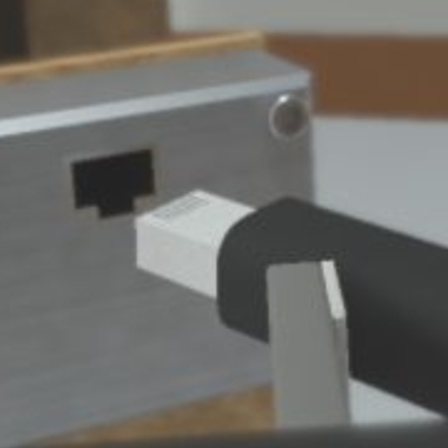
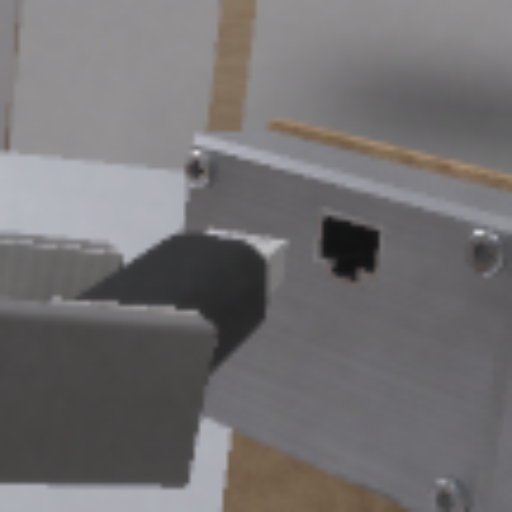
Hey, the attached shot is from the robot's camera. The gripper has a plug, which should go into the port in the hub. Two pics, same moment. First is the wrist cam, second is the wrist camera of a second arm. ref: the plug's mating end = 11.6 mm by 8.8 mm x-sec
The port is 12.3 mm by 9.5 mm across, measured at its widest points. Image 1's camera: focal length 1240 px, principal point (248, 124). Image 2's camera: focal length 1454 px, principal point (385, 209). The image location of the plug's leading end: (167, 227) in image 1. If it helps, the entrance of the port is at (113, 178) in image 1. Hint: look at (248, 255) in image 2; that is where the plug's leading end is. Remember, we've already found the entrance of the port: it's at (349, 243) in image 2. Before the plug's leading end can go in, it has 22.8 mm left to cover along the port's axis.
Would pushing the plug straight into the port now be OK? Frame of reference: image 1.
No. Swing the plug's tail end 27° left and 4° up in the image, pivoting on its tip. Then push it straight in.
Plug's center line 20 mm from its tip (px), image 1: (290, 272)
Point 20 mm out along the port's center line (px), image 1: (160, 219)
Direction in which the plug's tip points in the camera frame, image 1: [-0.77, -0.22, 0.60]
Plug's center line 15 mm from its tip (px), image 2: (213, 283)
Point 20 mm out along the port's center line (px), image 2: (261, 253)
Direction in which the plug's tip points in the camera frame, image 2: [0.24, -0.23, 0.94]
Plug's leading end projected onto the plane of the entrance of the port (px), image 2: (348, 244)
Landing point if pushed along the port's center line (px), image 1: (113, 179)
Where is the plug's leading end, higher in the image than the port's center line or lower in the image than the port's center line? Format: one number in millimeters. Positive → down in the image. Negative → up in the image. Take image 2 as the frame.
0.1
